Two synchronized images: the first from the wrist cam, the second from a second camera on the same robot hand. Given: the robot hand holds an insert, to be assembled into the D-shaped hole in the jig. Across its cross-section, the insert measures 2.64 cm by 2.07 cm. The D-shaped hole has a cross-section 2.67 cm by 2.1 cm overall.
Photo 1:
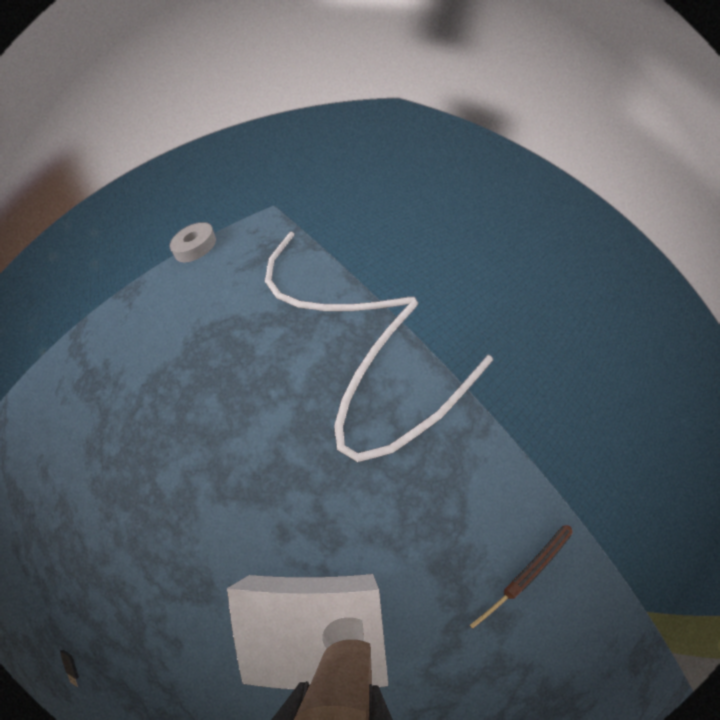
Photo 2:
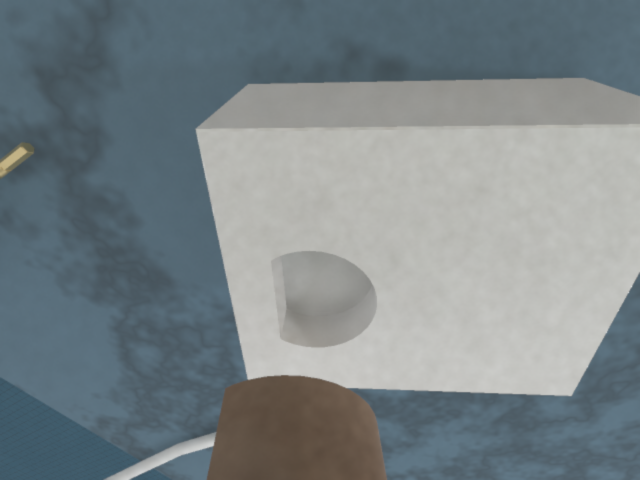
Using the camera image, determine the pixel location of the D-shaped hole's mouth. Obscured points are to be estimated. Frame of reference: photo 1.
(348, 638)
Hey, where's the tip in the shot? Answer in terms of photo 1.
(353, 663)
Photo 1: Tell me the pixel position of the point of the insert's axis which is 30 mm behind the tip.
(346, 700)
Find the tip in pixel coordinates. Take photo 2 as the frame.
(286, 433)
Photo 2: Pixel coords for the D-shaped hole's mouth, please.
(312, 303)
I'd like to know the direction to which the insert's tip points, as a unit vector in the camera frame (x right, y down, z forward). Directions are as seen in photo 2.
[-0.03, -0.54, 0.84]
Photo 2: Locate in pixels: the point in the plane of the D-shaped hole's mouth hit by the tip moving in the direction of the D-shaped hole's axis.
(304, 302)
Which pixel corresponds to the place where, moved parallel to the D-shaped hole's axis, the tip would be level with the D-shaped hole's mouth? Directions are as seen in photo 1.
(352, 638)
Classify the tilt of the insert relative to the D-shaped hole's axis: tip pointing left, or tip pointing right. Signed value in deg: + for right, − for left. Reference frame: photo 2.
-5
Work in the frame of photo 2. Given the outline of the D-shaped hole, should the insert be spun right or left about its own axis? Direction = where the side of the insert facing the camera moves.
left
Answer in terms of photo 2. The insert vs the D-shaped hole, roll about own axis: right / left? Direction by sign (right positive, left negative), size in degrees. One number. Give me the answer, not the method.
3
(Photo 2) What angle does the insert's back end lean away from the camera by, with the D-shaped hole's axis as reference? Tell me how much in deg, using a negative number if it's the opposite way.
-1
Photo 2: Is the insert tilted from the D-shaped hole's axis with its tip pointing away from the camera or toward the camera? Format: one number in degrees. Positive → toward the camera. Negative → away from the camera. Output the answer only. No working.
-1
